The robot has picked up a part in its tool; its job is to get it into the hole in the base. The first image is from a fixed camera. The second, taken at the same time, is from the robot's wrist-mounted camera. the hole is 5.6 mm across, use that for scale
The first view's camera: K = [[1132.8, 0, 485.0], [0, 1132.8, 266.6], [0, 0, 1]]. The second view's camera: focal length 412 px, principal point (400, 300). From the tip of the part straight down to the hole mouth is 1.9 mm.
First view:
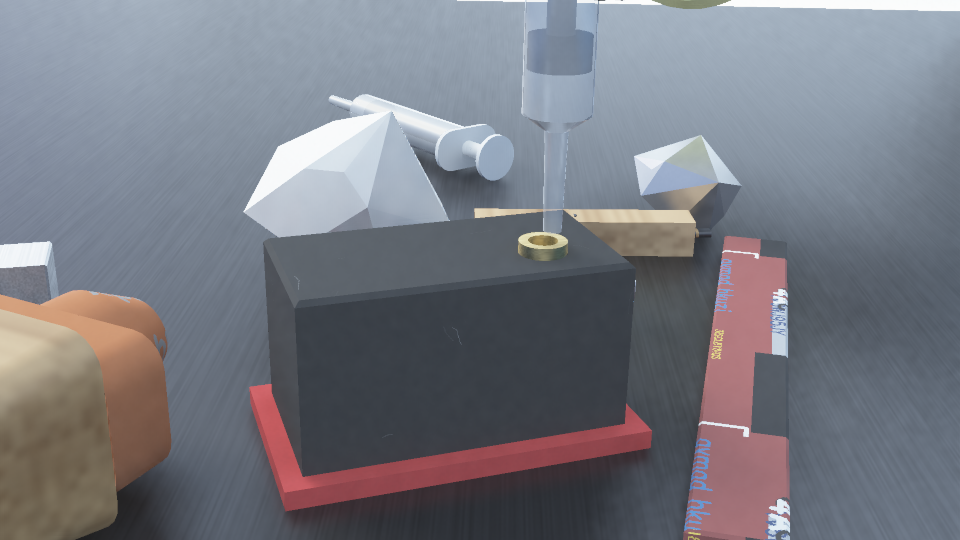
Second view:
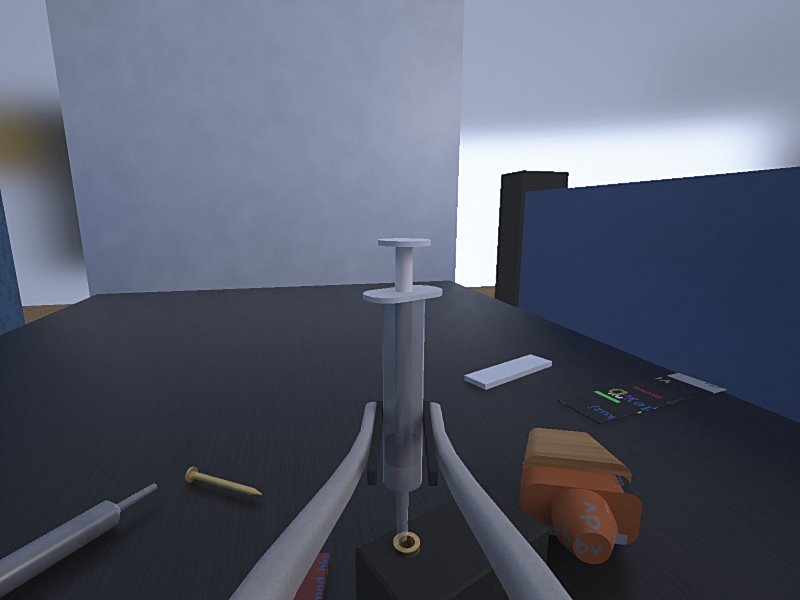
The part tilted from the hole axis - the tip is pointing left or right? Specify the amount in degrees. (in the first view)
0°
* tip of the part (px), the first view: (552, 230)
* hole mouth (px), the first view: (543, 240)
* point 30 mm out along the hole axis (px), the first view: (549, 78)
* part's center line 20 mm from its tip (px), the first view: (556, 123)
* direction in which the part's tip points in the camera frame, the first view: [-0.02, 0.93, 0.37]
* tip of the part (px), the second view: (402, 537)
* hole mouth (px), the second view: (406, 541)
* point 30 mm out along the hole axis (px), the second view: (407, 461)
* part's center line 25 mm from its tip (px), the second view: (402, 471)
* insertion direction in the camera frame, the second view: [0.00, 0.98, 0.20]
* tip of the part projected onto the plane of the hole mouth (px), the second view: (402, 542)
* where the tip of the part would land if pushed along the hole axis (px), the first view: (551, 240)
